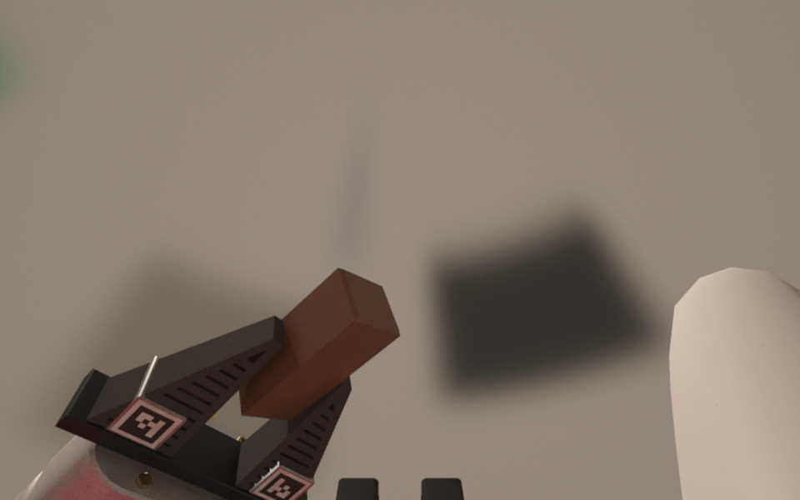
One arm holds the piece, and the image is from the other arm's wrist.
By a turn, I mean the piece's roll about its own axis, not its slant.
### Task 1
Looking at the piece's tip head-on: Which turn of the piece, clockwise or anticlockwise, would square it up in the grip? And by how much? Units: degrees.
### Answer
Clockwise, 20°
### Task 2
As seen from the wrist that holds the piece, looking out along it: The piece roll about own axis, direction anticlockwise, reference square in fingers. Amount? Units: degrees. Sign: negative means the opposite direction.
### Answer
-20
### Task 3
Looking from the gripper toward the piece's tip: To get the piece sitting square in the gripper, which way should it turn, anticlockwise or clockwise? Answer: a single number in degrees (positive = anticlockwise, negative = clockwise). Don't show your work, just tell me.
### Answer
20
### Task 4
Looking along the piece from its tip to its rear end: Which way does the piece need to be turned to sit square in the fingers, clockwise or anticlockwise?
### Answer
Clockwise
